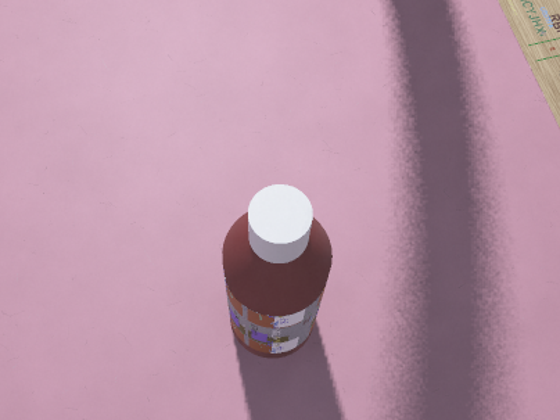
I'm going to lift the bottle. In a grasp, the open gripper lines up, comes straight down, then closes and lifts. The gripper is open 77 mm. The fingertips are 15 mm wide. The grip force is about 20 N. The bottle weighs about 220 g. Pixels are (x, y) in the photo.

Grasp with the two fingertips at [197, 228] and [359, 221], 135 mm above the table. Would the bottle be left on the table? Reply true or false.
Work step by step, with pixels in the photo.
Way in: clear.
The fingers overlap it by 28 mm from their tips.
Width at the pads: 29 mm
Once gripped, the pads press on it about 30° from head-on.
Weight: about 220 g
Center of mass: [274, 283], 7 mm horizontally from the middle of where it's gripped
The pads can hold that.
Answer: false
